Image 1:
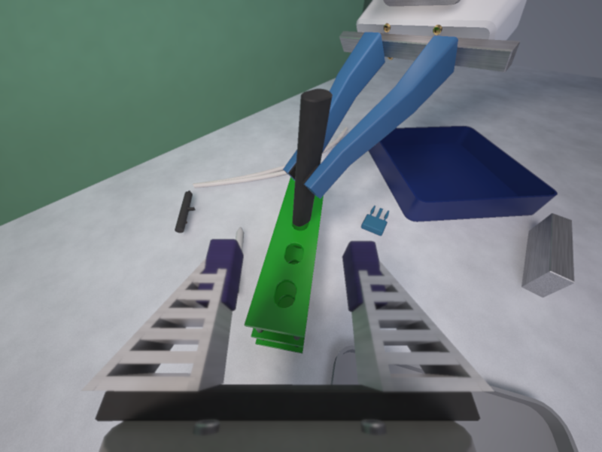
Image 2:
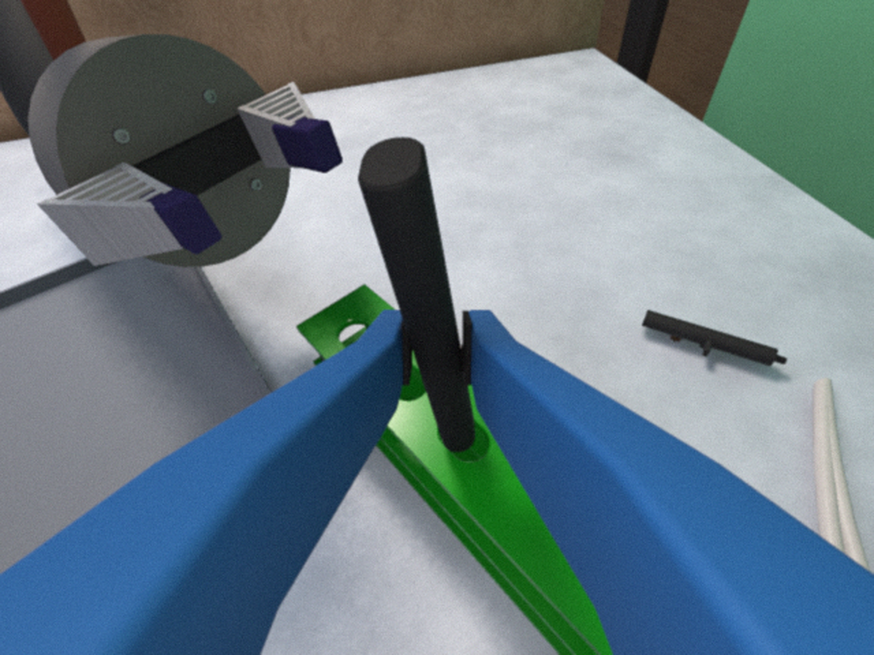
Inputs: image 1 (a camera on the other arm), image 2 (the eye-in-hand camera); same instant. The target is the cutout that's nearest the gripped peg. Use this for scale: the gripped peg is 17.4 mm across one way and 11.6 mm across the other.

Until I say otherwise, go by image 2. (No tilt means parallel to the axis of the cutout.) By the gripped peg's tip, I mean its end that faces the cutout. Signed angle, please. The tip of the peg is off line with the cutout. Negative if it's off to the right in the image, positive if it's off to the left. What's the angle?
-5°
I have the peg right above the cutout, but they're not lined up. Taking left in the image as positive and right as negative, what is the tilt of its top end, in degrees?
5°
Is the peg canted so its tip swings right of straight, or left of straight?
Right
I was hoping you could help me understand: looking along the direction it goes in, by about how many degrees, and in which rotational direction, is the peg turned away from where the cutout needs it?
42° clockwise
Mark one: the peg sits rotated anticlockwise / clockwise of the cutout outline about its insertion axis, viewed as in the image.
clockwise
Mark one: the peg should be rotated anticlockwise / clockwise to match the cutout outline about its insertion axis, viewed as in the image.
anticlockwise
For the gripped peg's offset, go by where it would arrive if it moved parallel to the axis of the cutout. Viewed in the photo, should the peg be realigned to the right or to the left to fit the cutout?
Right
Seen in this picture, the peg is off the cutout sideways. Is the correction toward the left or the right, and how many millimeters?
Toward the right, 2 mm
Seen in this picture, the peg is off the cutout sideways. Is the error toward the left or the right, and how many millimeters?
Toward the left, 2 mm
